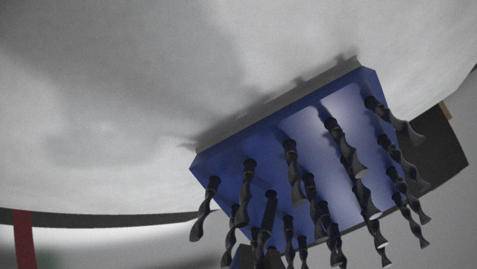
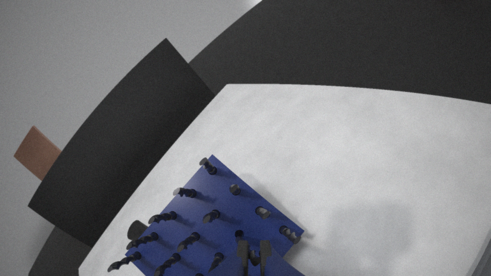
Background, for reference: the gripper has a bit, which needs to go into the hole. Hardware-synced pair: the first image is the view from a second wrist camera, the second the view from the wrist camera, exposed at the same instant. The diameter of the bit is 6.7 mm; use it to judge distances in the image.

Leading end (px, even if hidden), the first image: x=272, y=200
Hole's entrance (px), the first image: x=270, y=194
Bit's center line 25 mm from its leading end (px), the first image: x=266, y=228
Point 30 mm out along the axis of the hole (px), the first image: x=270, y=227
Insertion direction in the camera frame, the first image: [0.12, -0.41, 0.91]
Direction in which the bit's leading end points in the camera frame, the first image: [0.26, -0.36, 0.90]
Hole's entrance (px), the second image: x=239, y=234
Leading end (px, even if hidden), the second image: x=239, y=239
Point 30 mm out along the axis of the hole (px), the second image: x=239, y=240
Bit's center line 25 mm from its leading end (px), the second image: x=244, y=246
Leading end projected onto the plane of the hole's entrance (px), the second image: x=239, y=237
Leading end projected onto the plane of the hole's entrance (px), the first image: x=272, y=190
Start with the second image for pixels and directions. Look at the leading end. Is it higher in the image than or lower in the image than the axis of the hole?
Lower
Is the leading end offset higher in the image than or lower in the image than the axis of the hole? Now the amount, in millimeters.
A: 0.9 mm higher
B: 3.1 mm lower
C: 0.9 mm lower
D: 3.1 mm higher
B
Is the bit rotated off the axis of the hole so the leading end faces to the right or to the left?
Left
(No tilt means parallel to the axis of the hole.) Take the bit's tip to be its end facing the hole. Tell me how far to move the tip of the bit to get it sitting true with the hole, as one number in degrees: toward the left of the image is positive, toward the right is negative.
-9°
